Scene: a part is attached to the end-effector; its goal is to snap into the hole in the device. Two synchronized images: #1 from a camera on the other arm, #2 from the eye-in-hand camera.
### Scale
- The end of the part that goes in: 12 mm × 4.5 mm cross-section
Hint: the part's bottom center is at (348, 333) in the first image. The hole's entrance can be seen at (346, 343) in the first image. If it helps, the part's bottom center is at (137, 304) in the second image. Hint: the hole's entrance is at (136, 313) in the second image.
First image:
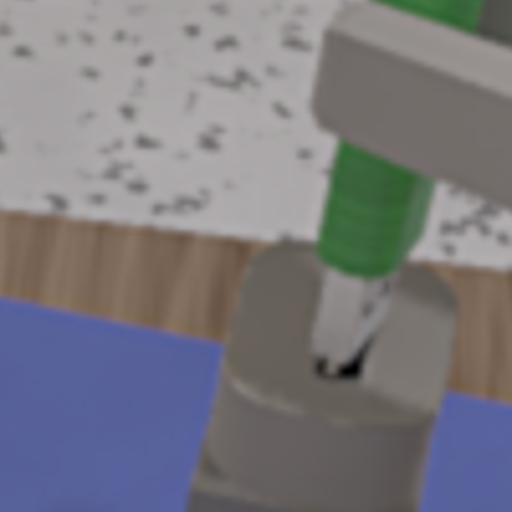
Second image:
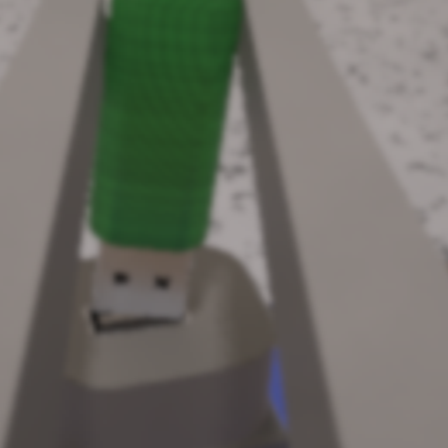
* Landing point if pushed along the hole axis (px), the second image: (137, 313)
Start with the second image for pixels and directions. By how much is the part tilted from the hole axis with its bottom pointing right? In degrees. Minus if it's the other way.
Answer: -4.3
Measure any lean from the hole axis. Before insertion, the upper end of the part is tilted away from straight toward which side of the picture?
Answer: Right
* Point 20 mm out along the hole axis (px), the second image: (141, 186)
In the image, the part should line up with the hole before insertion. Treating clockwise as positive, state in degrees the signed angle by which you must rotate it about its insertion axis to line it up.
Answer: -15.8°
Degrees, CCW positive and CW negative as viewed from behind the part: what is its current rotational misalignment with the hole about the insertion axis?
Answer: -15.8°
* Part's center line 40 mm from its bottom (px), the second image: (173, 28)
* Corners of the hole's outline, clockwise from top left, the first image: (332, 305), (375, 314), (360, 383), (315, 374)
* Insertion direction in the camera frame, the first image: [-0.05, 0.69, 0.72]
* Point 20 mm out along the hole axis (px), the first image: (378, 201)
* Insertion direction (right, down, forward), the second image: [-0.04, 0.93, 0.38]
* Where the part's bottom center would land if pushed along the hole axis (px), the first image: (346, 343)
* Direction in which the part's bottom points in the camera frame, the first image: [-0.07, 0.75, 0.66]
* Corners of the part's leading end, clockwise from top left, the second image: (93, 289), (182, 298), (182, 320), (91, 312)
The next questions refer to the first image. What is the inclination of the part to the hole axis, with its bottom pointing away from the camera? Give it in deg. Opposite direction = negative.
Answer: -4.5
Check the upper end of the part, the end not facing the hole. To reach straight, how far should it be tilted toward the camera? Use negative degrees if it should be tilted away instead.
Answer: 4.5°
